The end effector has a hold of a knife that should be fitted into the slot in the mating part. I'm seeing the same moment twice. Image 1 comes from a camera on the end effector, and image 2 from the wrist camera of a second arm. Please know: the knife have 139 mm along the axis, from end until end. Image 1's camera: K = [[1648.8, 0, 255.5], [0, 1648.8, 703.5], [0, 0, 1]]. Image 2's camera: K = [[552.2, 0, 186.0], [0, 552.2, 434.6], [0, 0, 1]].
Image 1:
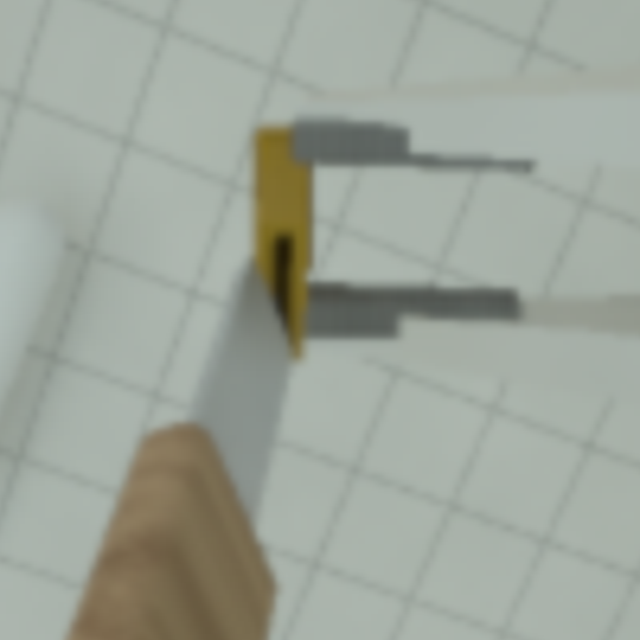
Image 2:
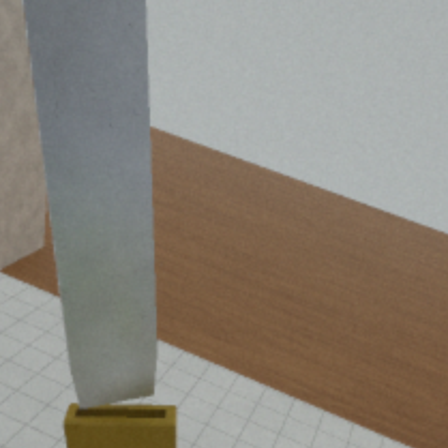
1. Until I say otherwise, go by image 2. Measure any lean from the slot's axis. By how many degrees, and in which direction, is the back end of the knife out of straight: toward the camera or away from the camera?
5.1°, away from the camera

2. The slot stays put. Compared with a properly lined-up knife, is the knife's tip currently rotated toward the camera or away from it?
The tip is rotated 5.1° toward the camera.

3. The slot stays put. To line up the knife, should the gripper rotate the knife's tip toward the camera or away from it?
Rotate the tip 5.1° away from the camera.

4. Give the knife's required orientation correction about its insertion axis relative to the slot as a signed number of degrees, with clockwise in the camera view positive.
22.5°

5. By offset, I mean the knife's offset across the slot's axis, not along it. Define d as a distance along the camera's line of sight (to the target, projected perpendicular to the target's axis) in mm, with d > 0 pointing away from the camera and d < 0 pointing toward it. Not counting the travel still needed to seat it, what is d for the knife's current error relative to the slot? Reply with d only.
1.9

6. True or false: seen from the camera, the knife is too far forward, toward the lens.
False
